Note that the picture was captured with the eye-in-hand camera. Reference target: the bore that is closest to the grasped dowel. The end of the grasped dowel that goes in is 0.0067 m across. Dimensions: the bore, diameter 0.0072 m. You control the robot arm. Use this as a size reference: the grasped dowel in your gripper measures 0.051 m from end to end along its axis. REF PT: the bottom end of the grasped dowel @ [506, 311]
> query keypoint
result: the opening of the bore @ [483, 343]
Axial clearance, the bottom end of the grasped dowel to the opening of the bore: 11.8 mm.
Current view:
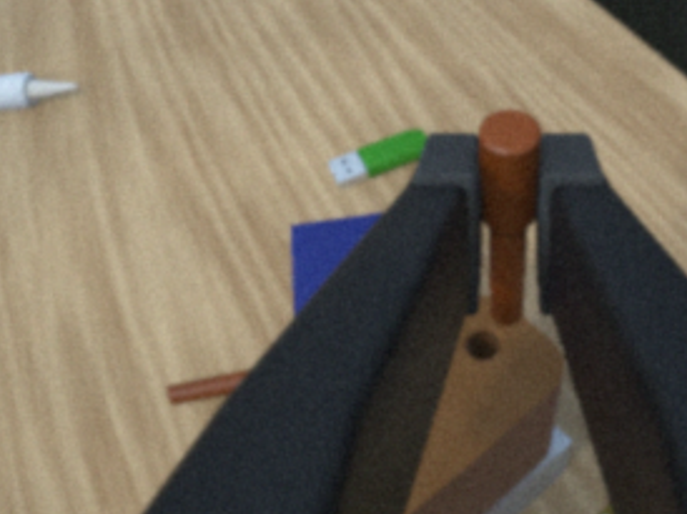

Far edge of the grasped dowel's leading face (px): [506, 297]
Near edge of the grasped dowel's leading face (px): [507, 326]

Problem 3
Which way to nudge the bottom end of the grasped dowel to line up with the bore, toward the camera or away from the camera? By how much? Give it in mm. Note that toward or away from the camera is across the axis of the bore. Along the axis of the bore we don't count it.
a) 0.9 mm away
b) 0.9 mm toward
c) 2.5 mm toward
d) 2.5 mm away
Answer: b
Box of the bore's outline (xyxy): [466, 328, 500, 358]
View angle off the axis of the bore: 28°
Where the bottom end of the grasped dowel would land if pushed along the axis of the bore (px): [506, 339]
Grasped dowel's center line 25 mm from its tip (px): [508, 237]
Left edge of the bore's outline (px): [466, 343]
